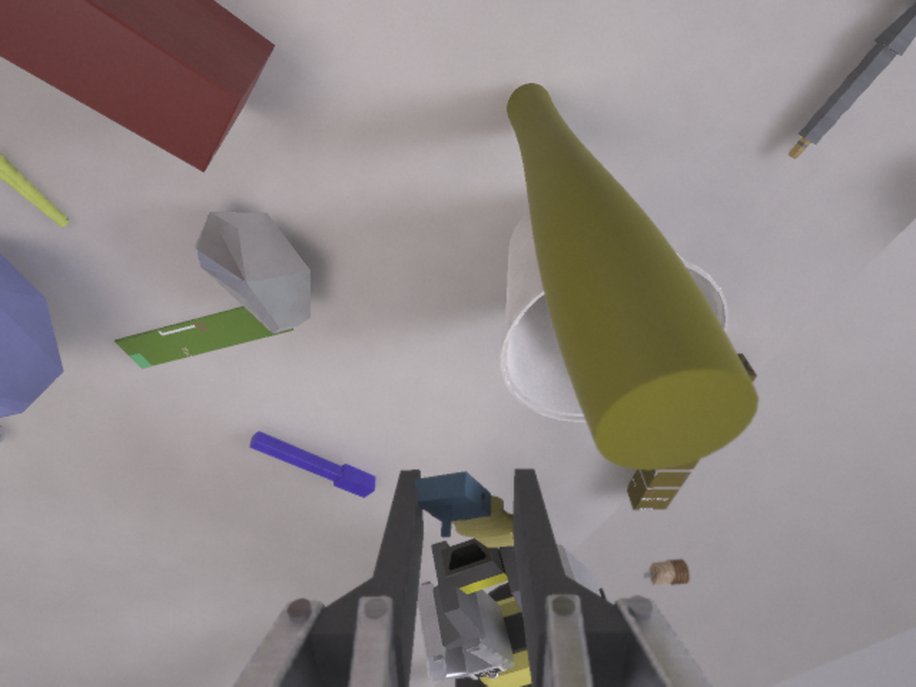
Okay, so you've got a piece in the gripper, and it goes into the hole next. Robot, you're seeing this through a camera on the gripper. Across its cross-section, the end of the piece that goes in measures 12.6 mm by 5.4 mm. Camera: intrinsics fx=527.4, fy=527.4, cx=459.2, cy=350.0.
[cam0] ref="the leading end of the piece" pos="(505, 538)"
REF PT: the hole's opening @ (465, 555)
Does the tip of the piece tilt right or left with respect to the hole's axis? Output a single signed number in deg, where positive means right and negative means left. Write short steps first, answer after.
Tip at (505, 538)
30 mm back along its center line: (465, 507)
If it were straight, that would be at (479, 505)
The difference has a component of 14.8 px left
At about 3.4 px/mm, that's 14.8 / 3.4 = 4.4 mm
Its rear end leans asin(4.4 / 30) = 8° that way, so its tip points right
Answer: 8
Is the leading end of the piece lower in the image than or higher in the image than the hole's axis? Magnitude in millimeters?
3.8 mm higher
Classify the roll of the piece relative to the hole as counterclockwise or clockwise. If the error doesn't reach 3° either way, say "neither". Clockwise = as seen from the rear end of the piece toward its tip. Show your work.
Across its tip, its midline runs from (505, 530) to (505, 546)
Matched to the hole, that would run from (503, 530) to (507, 545)
So it's rolled about 16° clockwise
Answer: clockwise
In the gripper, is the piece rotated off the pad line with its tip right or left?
right
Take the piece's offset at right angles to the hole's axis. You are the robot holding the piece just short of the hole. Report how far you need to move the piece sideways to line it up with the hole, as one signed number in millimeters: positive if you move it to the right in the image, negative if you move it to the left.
-14.1 mm
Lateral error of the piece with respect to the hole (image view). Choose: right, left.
Right
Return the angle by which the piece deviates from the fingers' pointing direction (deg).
64
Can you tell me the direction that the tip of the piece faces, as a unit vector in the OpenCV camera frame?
[0.44, 0.55, 0.71]
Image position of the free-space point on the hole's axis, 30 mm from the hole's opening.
(434, 526)
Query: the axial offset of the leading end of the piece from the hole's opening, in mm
1.6
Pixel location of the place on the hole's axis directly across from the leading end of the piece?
(464, 554)
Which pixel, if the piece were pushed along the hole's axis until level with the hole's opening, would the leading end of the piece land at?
(506, 539)
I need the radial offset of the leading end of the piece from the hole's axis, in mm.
14.6
